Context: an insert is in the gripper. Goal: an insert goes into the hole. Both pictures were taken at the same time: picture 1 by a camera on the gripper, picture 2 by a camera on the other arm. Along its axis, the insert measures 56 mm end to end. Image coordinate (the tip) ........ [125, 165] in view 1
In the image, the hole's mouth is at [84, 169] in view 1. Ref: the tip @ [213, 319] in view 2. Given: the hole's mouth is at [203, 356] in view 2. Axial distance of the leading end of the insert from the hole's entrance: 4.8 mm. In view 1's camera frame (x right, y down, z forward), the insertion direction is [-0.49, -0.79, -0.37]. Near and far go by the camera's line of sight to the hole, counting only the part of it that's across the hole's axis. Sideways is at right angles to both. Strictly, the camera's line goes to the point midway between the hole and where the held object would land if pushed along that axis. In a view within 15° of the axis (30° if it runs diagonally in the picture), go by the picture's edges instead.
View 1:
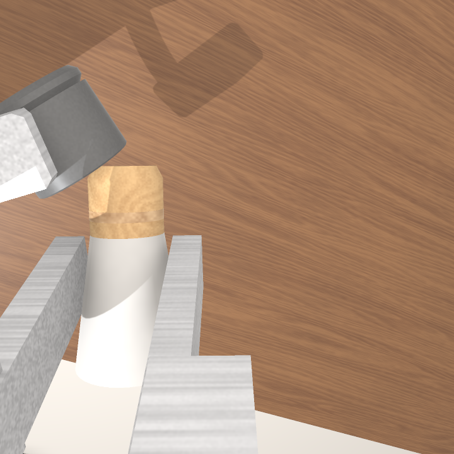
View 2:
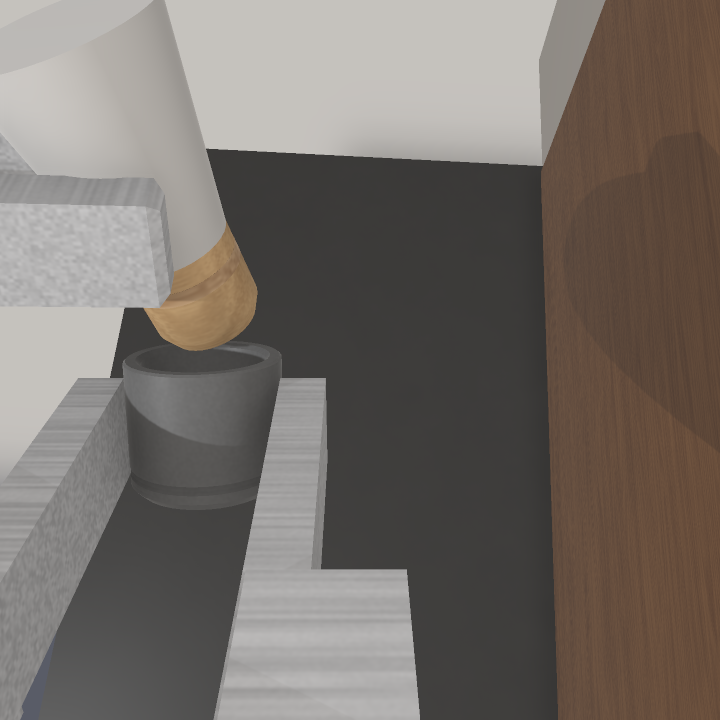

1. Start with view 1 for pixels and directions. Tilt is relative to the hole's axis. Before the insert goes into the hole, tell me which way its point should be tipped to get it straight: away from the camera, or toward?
Toward

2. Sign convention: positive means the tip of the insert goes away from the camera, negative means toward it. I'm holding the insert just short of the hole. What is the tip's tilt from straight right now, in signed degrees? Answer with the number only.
8

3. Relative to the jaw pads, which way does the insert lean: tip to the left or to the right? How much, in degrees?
0 degrees

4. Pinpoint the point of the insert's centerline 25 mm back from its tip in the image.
[128, 255]

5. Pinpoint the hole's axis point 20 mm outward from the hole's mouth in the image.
[125, 227]

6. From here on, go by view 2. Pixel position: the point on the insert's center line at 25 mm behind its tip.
[155, 210]

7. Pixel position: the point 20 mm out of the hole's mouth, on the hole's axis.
[198, 243]

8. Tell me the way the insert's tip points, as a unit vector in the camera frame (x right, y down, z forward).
[0.27, 0.71, 0.65]

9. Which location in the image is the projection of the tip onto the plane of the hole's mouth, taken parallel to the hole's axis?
[214, 344]

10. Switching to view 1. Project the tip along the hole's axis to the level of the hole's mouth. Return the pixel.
[115, 151]

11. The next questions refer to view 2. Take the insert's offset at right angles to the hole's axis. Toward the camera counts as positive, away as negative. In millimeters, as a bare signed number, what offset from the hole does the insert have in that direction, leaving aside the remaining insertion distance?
-9.9

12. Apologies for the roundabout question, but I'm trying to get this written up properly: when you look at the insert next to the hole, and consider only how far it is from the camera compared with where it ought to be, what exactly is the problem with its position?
It's too far from the camera
